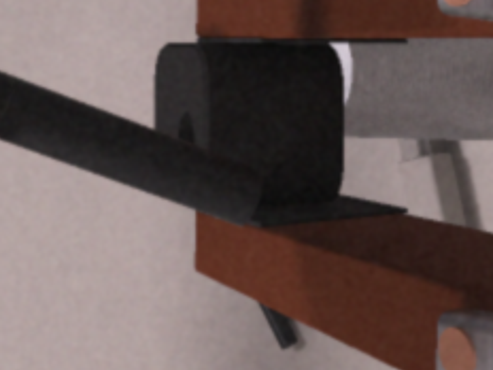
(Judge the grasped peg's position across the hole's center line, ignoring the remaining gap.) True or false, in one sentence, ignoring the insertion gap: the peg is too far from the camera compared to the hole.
False, it is not too far from the camera.
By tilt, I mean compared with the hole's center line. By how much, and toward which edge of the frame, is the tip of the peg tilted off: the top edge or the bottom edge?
22° toward the bottom edge
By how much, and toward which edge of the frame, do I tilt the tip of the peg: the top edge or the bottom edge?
22° toward the top edge
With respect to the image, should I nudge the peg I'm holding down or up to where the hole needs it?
up
